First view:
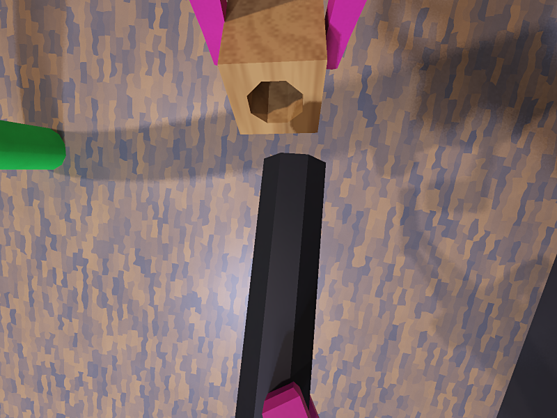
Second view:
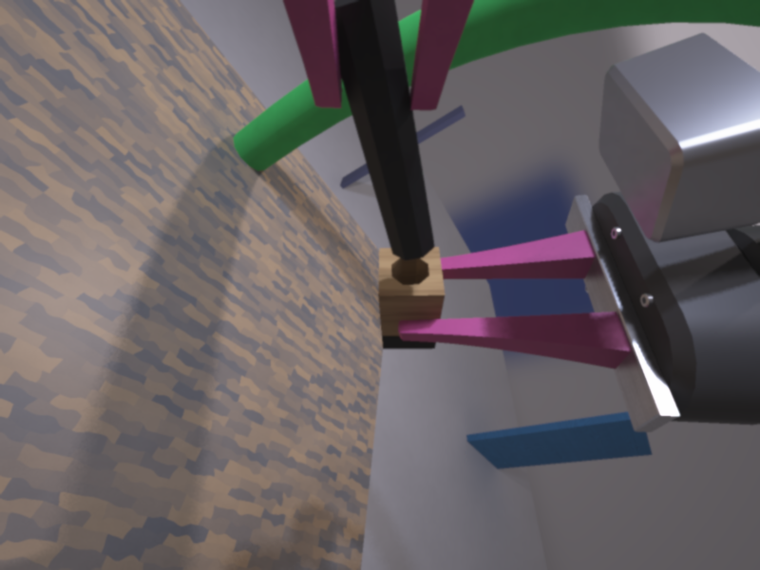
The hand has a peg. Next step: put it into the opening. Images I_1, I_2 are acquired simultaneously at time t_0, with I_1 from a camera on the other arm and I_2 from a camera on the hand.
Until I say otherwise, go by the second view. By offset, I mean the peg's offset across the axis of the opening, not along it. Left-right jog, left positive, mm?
0.7 mm
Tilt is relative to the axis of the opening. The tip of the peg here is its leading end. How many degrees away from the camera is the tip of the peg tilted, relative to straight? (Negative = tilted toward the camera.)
-4°
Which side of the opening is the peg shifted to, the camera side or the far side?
The camera side, 5.7 mm.
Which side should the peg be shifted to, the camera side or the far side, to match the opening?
The far side, 5.7 mm.
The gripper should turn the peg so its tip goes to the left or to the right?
So the tip goes to the left.
